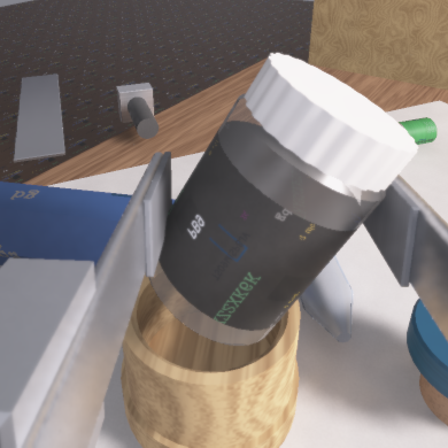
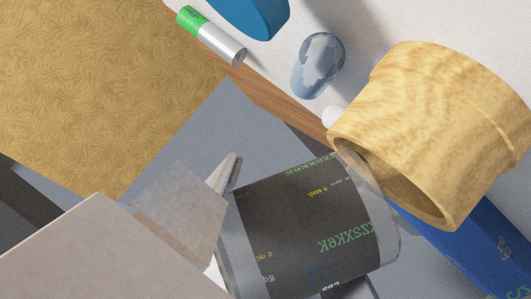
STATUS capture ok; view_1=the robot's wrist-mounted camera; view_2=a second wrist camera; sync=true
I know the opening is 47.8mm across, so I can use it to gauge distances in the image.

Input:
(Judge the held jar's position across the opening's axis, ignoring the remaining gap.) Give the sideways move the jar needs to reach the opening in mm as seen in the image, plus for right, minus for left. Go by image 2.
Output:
-1 mm
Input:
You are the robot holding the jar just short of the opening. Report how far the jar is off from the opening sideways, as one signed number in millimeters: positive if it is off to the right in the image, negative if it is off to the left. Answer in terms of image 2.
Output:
+1 mm
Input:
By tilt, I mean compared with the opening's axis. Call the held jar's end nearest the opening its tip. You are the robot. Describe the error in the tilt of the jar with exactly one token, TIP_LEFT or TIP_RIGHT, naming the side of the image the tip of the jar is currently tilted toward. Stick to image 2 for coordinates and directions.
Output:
TIP_RIGHT
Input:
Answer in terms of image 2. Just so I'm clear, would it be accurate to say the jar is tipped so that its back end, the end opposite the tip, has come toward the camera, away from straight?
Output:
Yes
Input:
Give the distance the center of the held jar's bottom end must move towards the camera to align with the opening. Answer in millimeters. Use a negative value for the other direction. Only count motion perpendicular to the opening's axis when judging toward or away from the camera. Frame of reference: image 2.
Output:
-2
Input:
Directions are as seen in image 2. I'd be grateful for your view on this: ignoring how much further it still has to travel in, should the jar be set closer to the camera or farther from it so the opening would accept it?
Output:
farther
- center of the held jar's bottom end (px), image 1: (208, 284)
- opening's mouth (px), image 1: (208, 302)
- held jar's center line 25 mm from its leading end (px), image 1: (248, 228)
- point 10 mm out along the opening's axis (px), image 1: (208, 280)
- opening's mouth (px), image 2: (386, 180)
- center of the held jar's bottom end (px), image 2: (371, 202)
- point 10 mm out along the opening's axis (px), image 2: (369, 200)
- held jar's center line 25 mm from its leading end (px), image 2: (310, 226)
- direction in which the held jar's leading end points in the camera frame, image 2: [0.93, -0.35, 0.08]
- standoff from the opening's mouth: 10 mm
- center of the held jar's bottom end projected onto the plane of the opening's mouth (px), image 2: (388, 181)
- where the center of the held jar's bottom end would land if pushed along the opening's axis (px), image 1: (208, 307)
